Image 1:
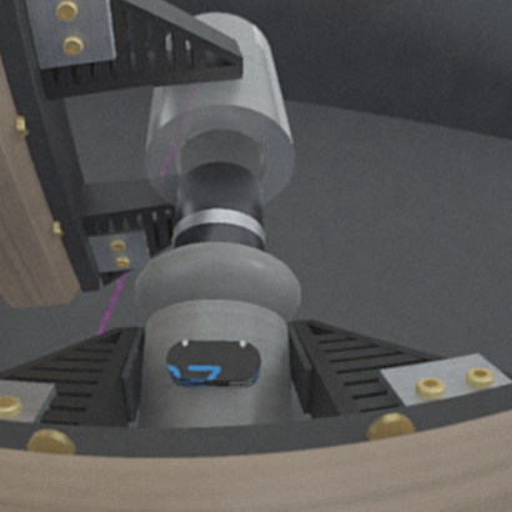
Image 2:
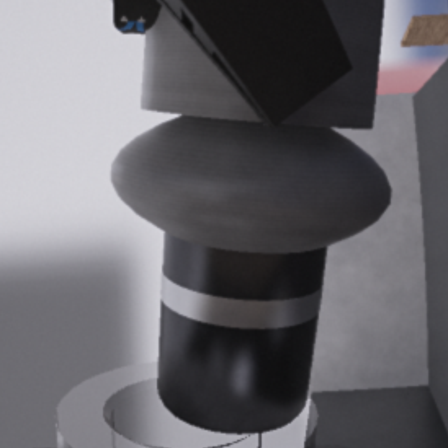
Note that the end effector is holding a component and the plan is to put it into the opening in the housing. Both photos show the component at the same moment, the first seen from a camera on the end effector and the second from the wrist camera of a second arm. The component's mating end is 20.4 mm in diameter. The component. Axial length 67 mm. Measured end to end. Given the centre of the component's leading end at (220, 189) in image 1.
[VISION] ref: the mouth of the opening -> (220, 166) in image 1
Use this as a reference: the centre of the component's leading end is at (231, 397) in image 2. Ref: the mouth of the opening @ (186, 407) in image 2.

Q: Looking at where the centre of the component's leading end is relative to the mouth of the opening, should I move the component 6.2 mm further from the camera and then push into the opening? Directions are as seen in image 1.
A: Not yet. That move goes the wrong way. Tilt the component's tail end 4 degrees to the right and 3 degrees nearer to the camera, pivoting on its tip. Shift the component 6.2 mm nearer to the camera. Then guide it straight in.
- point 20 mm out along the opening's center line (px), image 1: (224, 231)
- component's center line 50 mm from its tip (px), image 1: (216, 391)
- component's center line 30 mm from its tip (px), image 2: (251, 177)
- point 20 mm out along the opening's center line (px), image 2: (184, 265)
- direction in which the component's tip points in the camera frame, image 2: [-0.08, 0.95, 0.29]
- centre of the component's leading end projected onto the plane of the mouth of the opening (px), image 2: (231, 407)
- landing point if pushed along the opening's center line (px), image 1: (220, 185)
